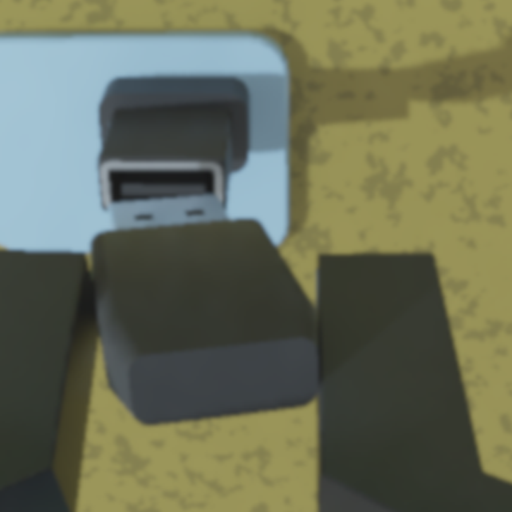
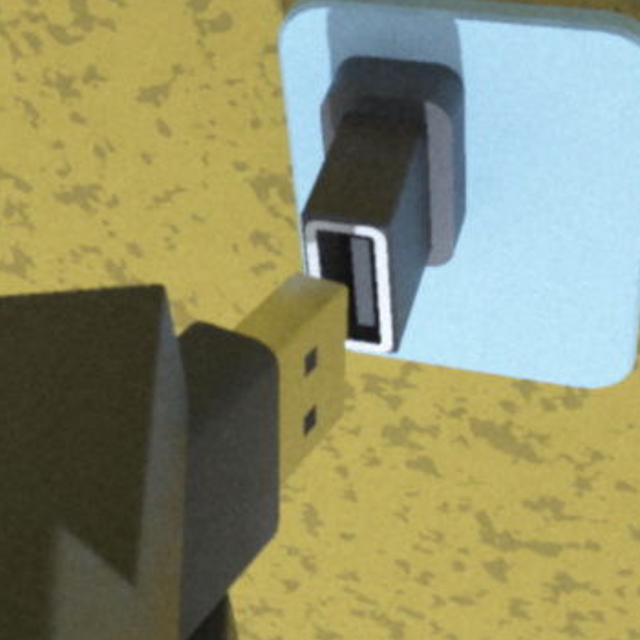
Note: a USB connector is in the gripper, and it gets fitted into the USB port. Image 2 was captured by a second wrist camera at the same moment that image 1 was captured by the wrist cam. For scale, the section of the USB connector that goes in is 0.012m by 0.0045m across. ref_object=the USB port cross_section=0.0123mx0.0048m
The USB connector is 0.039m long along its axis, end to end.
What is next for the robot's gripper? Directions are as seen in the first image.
Tilt the USB connector's back end 10 deg to the left and 16 deg away from the viewer, pivoting on its leading end. Shift the USB connector 1.0 mm to the left and 0.5 mm away from the viewer. Then slide it straight in.
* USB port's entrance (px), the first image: [161, 186]
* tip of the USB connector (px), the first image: [164, 218]
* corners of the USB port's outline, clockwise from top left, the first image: [106, 167], [214, 168], [216, 205], [110, 204]
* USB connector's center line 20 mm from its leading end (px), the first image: [189, 287]
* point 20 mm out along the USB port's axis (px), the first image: [139, 288]
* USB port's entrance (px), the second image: [349, 288]
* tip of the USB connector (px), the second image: [321, 343]
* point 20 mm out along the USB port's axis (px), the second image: [276, 486]
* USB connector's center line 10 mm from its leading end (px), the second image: [252, 413]
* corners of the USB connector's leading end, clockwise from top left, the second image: [295, 268], [349, 284], [345, 416], [294, 398]
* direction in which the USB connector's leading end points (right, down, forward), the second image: [0.52, -0.43, 0.74]
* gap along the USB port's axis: 7.2 mm
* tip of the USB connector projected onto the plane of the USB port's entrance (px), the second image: [345, 278]
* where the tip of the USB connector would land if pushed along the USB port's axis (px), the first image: [171, 184]
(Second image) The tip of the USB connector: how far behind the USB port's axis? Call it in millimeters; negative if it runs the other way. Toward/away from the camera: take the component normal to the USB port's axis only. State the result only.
-1.0
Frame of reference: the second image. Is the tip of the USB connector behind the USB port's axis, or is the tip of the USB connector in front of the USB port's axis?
in front
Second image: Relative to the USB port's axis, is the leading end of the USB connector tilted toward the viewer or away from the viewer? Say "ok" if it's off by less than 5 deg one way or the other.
away
